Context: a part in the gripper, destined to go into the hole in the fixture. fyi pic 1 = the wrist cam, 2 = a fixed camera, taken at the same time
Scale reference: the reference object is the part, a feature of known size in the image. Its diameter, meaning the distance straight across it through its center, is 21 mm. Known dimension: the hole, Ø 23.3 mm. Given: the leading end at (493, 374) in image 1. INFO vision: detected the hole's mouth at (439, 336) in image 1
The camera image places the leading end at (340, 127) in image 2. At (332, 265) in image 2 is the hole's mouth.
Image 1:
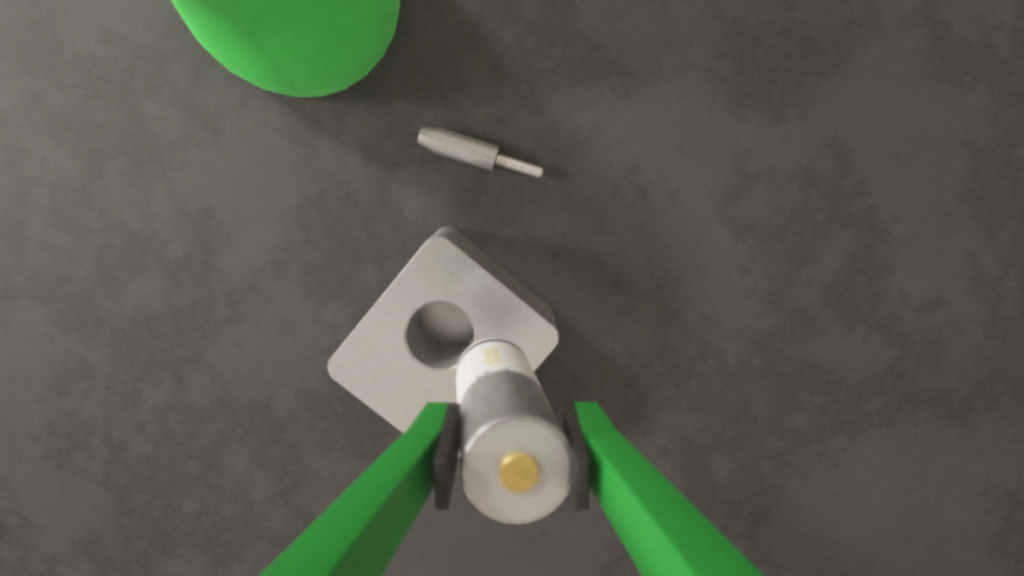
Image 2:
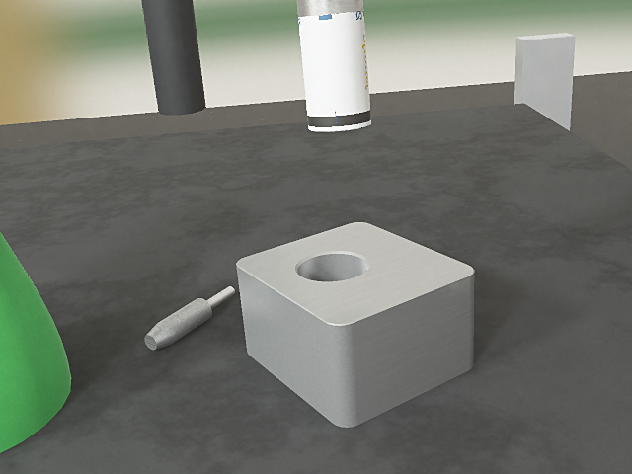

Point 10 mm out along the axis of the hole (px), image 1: (436, 343)
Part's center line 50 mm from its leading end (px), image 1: (509, 434)
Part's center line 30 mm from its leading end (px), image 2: (332, 34)
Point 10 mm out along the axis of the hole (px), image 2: (330, 237)
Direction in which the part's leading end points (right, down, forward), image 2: [0.09, 0.96, 0.28]
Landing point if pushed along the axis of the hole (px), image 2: (347, 243)
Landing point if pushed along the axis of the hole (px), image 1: (496, 337)
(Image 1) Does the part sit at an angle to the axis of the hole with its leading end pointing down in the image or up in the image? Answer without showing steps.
Down
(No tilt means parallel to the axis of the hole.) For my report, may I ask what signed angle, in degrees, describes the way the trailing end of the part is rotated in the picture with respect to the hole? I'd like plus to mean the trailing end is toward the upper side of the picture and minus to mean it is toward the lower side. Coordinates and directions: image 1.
+3°
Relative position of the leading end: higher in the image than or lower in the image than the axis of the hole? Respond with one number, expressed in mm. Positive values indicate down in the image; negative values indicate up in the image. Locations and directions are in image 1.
0.4
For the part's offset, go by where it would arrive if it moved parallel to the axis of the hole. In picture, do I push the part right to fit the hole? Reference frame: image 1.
No
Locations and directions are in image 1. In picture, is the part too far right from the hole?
Yes
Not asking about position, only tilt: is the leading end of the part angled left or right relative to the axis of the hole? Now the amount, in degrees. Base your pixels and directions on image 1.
Left, 5 degrees
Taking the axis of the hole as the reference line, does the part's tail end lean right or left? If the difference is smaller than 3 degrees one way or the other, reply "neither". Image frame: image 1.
Right
